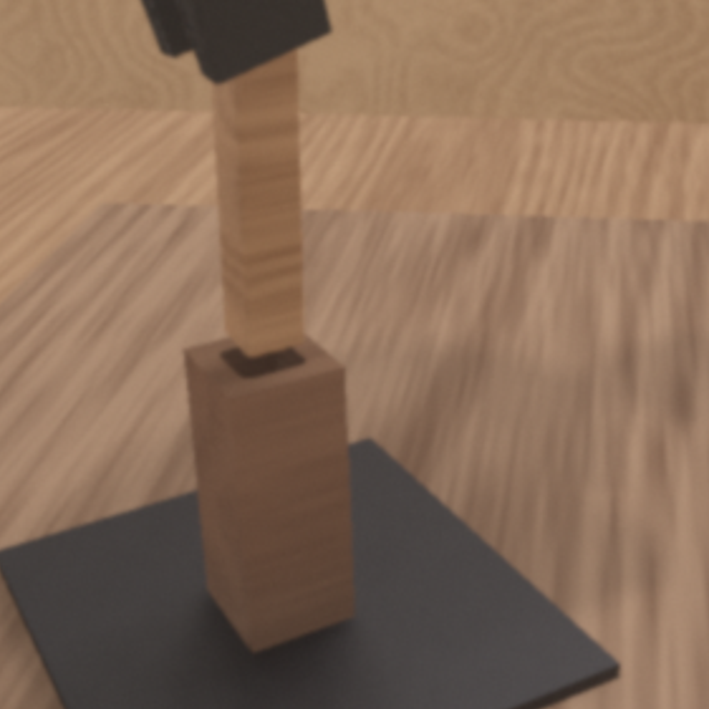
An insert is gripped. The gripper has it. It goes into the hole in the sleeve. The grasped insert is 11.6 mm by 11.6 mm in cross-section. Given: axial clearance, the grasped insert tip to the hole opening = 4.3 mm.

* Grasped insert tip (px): [264, 338]
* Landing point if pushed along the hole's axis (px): [266, 359]
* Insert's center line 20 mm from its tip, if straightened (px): [257, 237]

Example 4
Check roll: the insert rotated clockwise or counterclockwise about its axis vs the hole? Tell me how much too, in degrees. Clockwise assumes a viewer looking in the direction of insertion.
1 degree clockwise

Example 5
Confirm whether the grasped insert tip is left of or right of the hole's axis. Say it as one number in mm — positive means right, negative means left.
+0.7

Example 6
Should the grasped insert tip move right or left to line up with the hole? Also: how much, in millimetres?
0.7 mm left
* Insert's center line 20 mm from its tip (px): [260, 239]

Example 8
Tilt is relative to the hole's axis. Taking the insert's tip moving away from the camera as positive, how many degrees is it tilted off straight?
4°

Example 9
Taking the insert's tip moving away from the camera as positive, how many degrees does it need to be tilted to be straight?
-4°
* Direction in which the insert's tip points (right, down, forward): [0.03, 0.86, 0.50]

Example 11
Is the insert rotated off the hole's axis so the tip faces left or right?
Left

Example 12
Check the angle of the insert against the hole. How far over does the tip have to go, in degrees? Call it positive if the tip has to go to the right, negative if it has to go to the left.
+2°

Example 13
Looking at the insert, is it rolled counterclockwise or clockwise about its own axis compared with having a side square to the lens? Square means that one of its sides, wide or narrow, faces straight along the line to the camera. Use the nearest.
Counterclockwise
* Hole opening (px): [262, 357]
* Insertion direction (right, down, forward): [0.06, 0.89, 0.45]
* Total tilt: 4 degrees
